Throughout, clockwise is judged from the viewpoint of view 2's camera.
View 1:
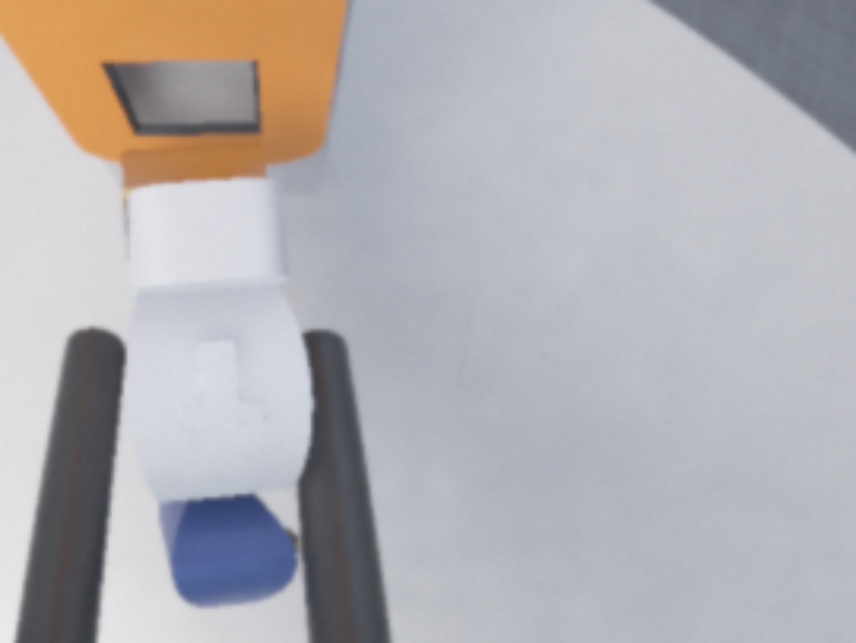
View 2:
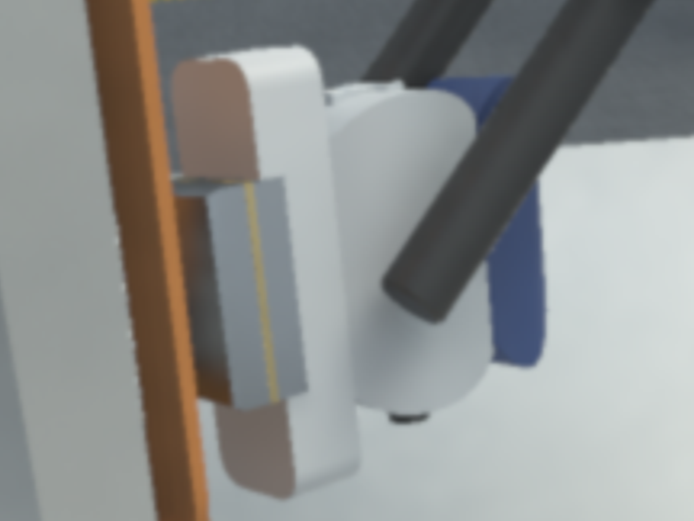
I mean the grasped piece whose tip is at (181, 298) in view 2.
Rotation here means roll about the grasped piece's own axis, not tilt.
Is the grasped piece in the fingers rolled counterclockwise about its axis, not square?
yes
